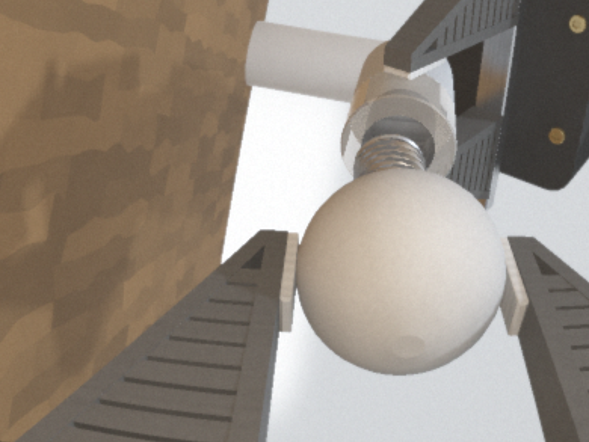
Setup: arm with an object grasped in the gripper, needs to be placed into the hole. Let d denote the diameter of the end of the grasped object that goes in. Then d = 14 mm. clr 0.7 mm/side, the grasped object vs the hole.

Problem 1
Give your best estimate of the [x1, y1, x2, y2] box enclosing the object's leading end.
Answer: [354, 133, 423, 192]
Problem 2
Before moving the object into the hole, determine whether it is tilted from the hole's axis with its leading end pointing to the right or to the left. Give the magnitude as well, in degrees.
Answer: left, 8°
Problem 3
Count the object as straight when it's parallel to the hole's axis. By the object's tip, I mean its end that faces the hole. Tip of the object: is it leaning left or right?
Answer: Left.
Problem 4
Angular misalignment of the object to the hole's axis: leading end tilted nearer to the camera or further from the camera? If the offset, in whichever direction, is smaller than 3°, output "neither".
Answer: neither
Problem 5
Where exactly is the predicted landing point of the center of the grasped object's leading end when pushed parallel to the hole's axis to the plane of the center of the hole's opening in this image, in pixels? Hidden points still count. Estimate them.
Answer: (392, 141)
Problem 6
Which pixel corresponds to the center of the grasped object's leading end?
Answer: (388, 163)
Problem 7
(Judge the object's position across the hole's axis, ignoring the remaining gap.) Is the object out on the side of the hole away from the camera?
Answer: No
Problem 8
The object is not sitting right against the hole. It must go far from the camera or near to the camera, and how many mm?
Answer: Far from the camera, by 1.6 mm.
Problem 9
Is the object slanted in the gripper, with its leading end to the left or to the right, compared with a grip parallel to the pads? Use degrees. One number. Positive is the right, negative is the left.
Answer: 0
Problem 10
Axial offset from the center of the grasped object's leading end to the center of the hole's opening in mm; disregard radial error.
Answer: 9.4 mm
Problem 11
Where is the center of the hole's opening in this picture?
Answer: (398, 149)
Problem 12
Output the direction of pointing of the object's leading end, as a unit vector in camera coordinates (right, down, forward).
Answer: [0.03, -0.36, 0.93]
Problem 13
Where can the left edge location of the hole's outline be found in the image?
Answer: (361, 144)
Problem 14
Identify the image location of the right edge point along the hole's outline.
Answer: (434, 153)
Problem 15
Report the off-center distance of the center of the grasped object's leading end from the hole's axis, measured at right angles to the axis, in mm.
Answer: 2.1 mm
